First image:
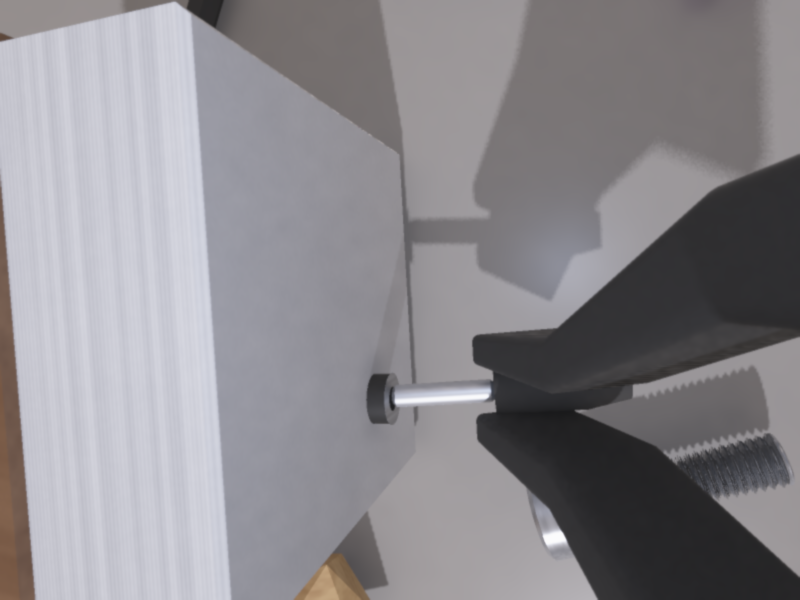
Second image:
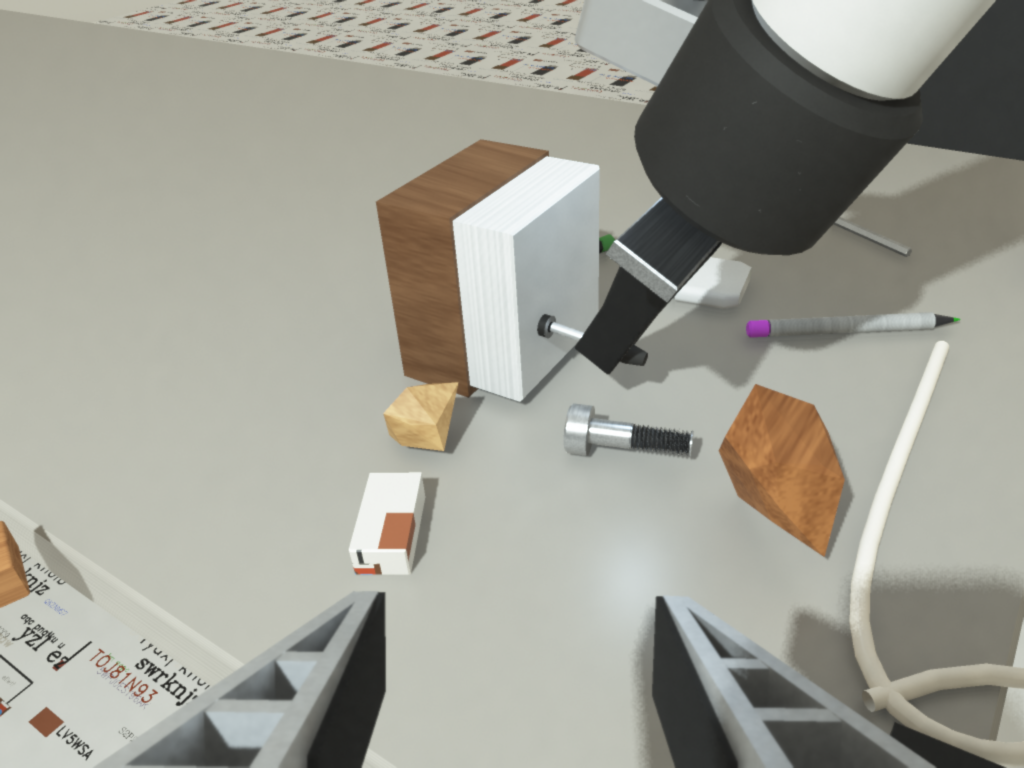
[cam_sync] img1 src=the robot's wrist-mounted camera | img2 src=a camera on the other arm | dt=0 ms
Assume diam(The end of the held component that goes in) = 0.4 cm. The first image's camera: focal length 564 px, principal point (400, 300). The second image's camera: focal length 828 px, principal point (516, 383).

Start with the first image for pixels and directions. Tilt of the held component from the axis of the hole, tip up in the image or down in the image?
Down
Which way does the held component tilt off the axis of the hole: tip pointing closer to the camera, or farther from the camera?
Closer
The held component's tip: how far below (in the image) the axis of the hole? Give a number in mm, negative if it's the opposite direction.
-0.5
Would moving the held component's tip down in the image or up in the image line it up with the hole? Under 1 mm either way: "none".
none
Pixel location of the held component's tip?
(393, 396)
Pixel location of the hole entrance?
(392, 398)
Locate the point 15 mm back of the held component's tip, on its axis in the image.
(477, 391)
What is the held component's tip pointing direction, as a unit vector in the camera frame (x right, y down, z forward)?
[-0.98, 0.09, 0.18]
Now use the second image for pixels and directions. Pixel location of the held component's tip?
(551, 326)
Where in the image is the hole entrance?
(550, 327)
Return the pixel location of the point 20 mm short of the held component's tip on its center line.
(597, 342)
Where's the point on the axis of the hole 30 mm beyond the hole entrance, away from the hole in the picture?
(618, 346)
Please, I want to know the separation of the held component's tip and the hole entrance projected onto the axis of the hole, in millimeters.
0.3
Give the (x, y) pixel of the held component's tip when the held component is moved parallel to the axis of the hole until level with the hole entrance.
(550, 326)
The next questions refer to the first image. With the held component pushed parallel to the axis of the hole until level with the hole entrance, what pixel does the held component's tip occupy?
(392, 396)
